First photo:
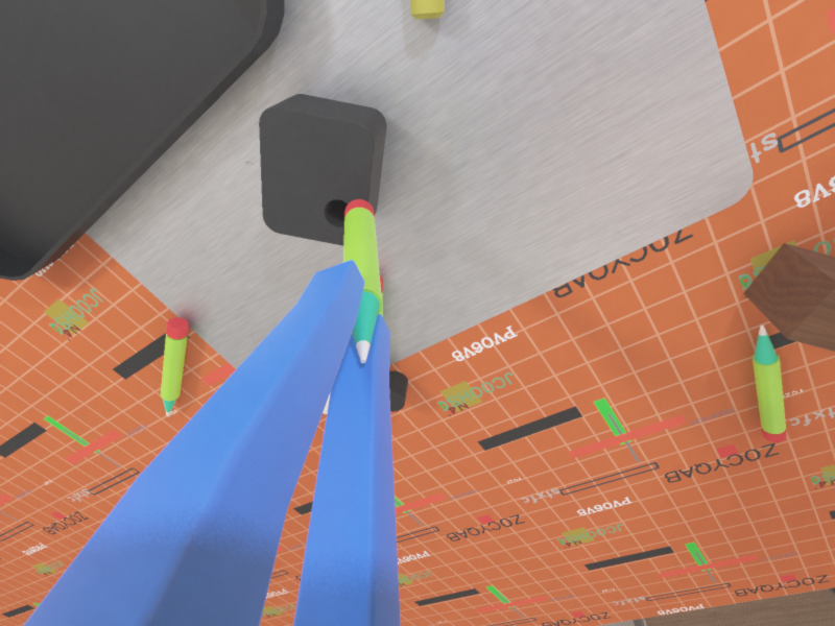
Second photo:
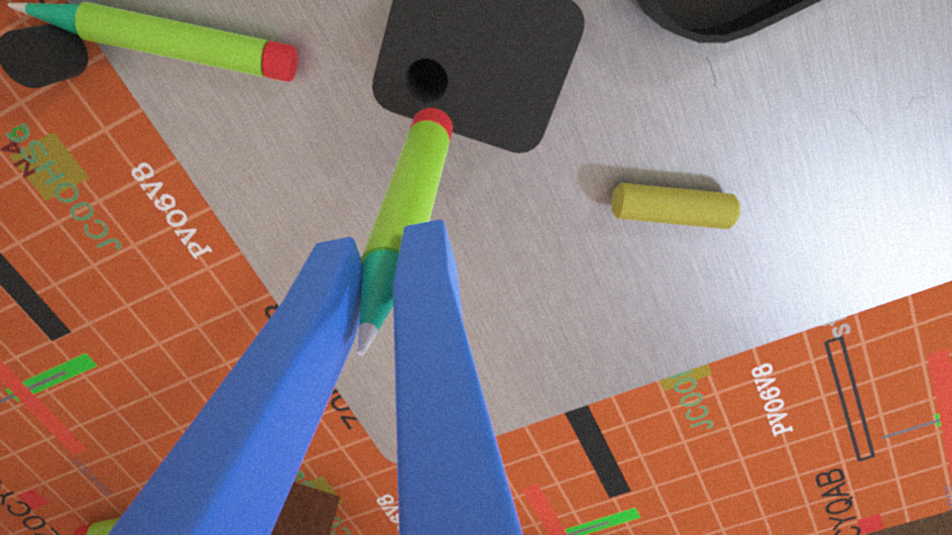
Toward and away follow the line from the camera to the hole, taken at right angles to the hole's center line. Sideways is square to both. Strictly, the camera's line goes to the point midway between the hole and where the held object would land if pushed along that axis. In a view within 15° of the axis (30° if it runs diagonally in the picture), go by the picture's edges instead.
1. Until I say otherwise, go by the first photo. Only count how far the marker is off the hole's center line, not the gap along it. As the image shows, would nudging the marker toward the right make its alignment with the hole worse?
Yes
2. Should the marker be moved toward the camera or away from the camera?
away from the camera
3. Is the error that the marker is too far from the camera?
No
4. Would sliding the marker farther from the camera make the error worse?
No
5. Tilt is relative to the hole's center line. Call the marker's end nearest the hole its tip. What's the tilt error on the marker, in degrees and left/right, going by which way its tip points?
11° left
